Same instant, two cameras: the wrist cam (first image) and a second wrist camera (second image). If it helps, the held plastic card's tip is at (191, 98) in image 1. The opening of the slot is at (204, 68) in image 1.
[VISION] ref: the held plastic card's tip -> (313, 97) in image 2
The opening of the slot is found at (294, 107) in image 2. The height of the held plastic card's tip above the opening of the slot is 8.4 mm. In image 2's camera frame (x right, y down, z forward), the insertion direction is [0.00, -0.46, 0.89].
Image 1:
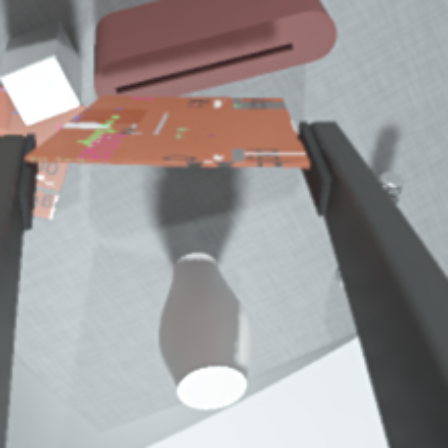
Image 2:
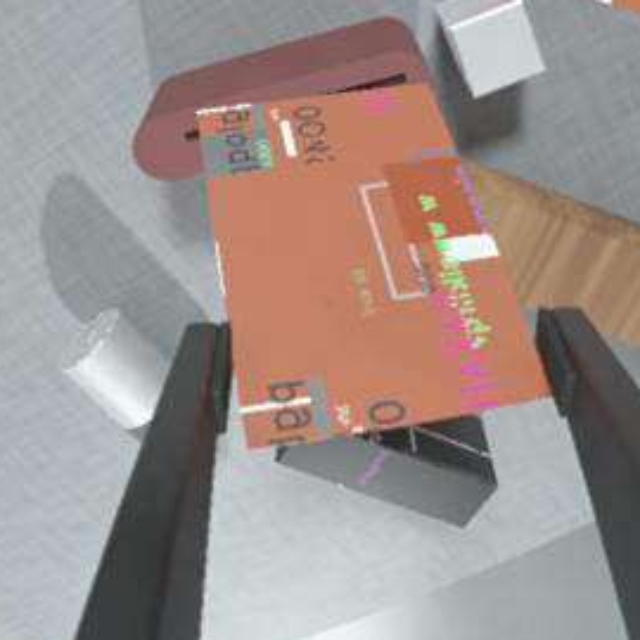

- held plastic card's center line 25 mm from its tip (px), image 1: (185, 111)
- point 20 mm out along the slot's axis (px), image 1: (213, 102)
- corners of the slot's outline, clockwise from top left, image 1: (114, 87), (292, 42), (293, 49), (117, 94)
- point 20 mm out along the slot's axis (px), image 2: (293, 136)
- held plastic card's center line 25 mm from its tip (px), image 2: (335, 172)
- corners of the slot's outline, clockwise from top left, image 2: (183, 133), (404, 72), (407, 82), (187, 142)
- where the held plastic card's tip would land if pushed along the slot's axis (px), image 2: (313, 86)
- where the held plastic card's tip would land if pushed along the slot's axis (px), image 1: (188, 84)
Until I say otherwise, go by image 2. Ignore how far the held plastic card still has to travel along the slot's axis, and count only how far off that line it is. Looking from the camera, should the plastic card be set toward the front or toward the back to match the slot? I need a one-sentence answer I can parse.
It should be set toward the back.
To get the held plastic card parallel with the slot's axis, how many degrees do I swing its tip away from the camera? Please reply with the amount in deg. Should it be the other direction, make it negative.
21.7
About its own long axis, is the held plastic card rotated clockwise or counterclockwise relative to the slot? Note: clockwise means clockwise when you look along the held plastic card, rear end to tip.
clockwise
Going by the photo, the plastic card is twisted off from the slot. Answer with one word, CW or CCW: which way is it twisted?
CW
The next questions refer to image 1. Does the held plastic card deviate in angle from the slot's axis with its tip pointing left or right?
right
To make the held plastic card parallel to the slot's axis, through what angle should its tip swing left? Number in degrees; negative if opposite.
4.3
